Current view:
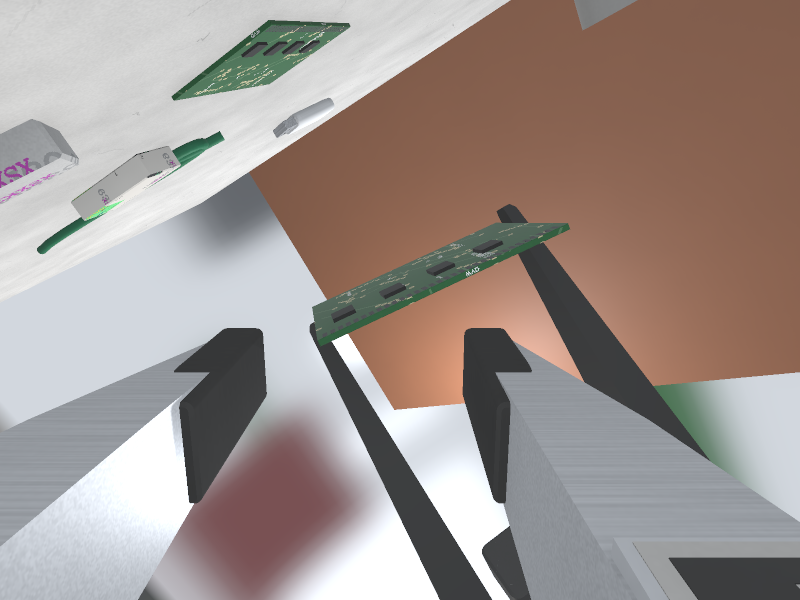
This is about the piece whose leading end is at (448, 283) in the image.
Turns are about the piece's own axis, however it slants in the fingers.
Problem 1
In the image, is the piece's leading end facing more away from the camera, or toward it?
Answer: Toward
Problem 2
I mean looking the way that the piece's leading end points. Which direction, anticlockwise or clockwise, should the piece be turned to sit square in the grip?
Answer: Clockwise
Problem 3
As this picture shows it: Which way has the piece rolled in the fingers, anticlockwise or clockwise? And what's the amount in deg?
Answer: Clockwise, 6 deg
